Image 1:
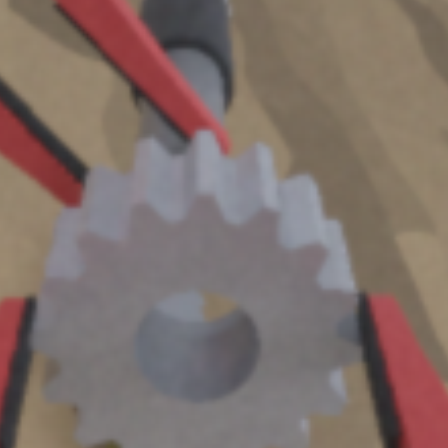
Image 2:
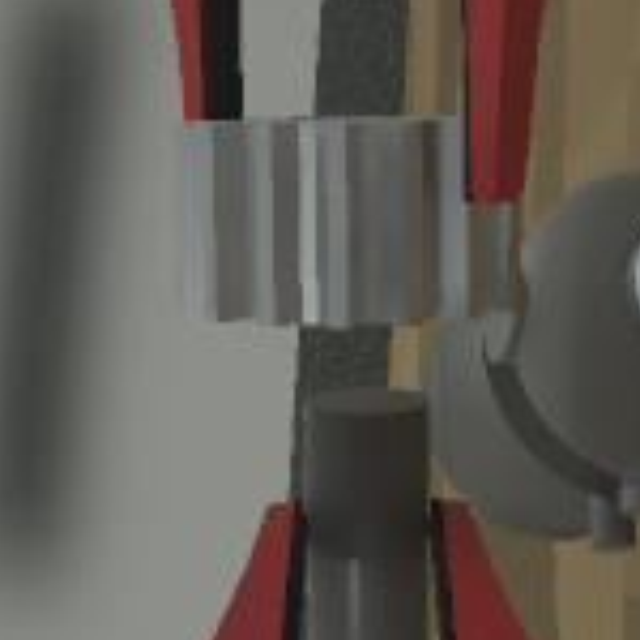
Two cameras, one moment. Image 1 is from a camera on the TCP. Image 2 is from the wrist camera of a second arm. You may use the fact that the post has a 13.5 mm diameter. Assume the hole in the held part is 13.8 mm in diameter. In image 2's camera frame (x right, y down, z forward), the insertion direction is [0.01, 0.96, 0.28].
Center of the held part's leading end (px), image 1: (196, 272)
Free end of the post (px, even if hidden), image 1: (179, 239)
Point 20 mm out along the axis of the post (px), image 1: (178, 310)
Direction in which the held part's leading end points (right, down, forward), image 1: [-0.03, -0.49, 0.87]
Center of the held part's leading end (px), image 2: (349, 301)
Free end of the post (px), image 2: (366, 399)
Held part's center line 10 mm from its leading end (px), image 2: (347, 207)
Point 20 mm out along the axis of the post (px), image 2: (364, 211)
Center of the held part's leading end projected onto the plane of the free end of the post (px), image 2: (350, 397)
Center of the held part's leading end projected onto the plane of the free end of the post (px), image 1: (196, 237)
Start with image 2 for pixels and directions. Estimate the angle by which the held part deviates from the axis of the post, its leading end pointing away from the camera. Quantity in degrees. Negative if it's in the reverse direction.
0
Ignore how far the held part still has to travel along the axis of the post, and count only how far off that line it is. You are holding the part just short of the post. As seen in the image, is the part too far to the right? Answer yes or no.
No
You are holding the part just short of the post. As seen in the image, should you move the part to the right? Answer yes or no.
Yes
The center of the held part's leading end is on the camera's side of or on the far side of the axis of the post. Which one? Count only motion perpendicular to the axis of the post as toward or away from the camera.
Far side
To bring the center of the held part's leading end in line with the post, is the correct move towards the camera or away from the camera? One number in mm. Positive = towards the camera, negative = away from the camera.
1.3
